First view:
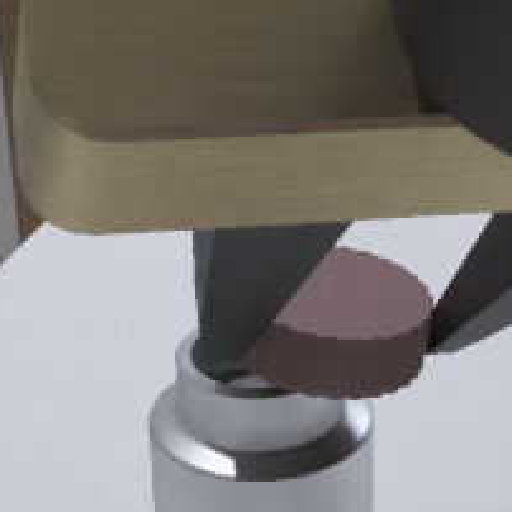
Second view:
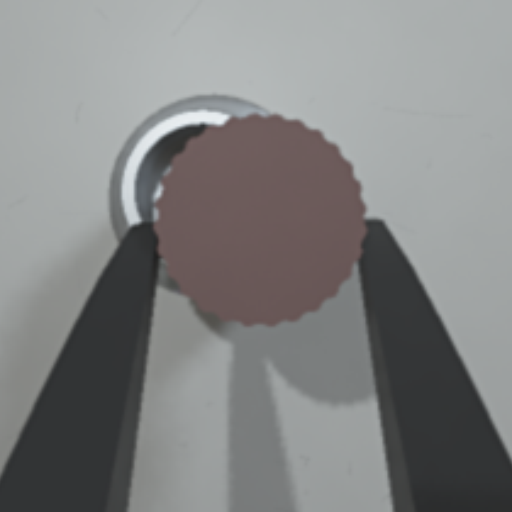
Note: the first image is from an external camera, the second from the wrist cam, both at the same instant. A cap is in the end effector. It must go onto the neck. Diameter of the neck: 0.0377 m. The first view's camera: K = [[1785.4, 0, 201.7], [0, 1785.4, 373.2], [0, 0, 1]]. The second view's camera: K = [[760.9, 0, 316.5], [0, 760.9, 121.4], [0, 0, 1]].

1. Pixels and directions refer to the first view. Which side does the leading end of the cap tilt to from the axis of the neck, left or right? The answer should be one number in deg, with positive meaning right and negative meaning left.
-8
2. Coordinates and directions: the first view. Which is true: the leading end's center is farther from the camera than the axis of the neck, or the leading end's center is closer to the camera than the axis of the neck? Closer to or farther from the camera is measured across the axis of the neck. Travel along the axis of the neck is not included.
Closer
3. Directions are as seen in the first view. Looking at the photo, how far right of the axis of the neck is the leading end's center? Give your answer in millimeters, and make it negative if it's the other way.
15
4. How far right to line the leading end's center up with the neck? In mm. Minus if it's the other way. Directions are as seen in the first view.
-15
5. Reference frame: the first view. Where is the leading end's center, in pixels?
(324,348)
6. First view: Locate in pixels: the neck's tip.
(258,351)
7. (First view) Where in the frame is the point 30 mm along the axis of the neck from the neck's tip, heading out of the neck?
(254,231)
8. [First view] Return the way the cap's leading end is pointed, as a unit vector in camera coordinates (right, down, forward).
[-0.10, 0.86, 0.50]
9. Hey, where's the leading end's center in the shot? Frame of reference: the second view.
(257,220)
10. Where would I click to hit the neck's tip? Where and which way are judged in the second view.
(200,188)
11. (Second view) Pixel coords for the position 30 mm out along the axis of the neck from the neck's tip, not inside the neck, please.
(177,174)
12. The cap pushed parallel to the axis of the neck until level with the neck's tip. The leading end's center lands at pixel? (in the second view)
(258,221)
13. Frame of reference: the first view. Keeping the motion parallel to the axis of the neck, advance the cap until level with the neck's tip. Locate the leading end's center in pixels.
(324,361)
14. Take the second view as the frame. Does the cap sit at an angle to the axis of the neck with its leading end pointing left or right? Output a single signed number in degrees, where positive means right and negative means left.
-8
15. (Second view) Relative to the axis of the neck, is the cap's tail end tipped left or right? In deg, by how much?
Right, 8°
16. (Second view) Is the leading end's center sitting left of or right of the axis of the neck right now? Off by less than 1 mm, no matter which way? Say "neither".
Right
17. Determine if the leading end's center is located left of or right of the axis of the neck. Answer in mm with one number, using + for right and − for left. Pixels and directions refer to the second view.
13
